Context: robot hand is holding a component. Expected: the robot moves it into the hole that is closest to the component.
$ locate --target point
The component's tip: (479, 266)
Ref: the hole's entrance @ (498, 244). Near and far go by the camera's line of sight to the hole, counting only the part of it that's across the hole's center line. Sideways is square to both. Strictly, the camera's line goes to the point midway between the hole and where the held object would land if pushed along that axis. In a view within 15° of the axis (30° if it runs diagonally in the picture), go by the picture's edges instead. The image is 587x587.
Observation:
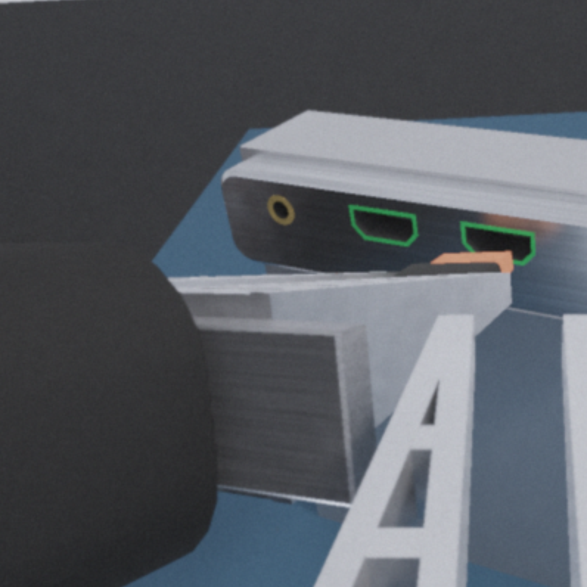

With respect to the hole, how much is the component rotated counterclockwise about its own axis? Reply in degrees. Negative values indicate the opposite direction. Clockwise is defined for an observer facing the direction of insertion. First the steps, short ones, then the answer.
Across its leading end, its midline runs from (477, 252) to (482, 280)
Matched to the hole, that would run from (479, 252) to (479, 279)
So it's rolled about 9° counterclockwise
Answer: 9

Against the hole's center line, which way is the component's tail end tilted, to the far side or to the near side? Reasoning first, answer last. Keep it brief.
If it were straight, the component would be seen about 39° from end-on
It's seen about 31° from end-on
Its tail end leans 39 - 31 = 8° to the near side, so its leading end points to the far side
Answer: Near side

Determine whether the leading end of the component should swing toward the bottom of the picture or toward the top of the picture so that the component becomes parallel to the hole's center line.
Up

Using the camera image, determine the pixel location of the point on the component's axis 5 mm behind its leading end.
(471, 272)

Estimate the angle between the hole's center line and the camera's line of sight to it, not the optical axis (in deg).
37

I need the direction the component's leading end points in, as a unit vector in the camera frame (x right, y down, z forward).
[0.38, -0.37, 0.85]

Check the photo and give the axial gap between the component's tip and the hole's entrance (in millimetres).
11.3

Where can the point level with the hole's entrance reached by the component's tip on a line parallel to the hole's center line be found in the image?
(499, 247)

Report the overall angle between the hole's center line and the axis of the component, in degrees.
9
